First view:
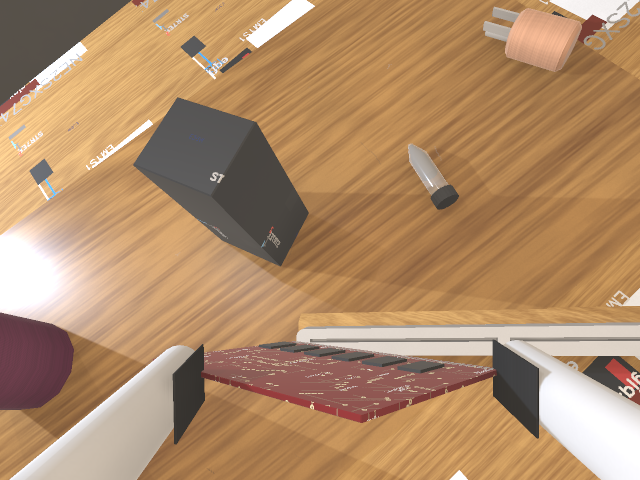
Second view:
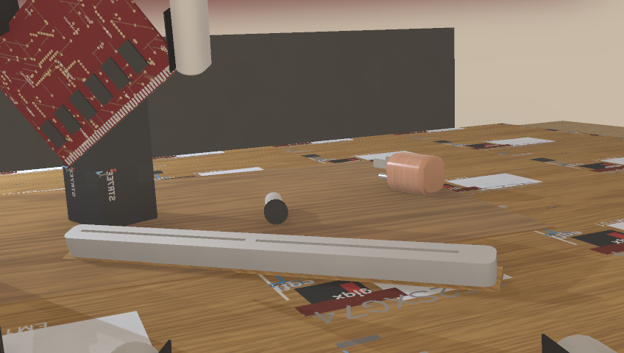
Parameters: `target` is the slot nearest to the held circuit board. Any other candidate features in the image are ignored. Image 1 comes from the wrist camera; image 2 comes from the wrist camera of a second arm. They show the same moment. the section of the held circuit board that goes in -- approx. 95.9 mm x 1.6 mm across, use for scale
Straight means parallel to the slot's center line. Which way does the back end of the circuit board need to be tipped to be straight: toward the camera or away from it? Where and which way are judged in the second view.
The back end needs to be tipped toward the camera.
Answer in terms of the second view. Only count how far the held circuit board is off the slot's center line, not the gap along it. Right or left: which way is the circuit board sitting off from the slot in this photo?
left
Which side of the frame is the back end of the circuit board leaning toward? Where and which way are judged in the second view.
Left
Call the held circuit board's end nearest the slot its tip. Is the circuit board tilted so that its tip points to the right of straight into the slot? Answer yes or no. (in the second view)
yes
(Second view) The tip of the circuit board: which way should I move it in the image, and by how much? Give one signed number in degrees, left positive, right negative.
24°
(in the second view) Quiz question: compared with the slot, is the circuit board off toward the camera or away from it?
Away from it
